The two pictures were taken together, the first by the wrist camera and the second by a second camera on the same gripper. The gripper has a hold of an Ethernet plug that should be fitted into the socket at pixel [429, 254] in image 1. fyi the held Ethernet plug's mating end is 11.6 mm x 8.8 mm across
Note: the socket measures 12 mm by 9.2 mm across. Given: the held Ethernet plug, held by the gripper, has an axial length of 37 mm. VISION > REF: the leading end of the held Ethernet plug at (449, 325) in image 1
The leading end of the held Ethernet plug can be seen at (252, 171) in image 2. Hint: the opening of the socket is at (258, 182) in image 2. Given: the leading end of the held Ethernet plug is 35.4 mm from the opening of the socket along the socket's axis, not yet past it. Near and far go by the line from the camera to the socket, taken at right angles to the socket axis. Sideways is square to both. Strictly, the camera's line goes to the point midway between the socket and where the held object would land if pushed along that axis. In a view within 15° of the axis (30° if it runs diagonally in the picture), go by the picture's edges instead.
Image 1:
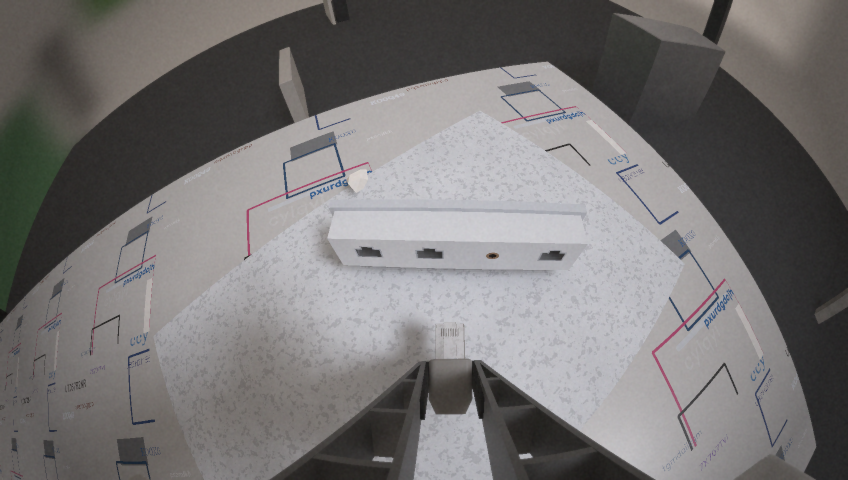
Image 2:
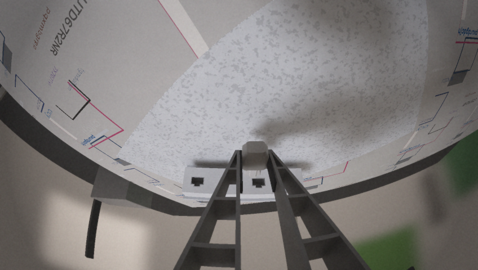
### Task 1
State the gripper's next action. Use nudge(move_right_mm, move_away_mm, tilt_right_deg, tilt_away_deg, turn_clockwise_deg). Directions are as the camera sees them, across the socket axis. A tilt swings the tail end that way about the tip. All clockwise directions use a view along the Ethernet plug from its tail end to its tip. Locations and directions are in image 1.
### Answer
nudge(-10.2, 4.2, -3, -1, 0)
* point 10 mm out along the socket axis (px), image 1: (428, 273)
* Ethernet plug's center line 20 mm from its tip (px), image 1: (450, 373)
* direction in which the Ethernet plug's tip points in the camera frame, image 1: [0.01, -0.86, 0.52]
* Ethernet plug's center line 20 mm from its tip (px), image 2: (254, 159)
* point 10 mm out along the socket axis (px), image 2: (260, 178)
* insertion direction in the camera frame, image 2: [-0.05, 0.58, 0.81]
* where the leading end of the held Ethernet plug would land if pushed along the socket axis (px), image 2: (248, 185)
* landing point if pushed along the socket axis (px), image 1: (451, 251)
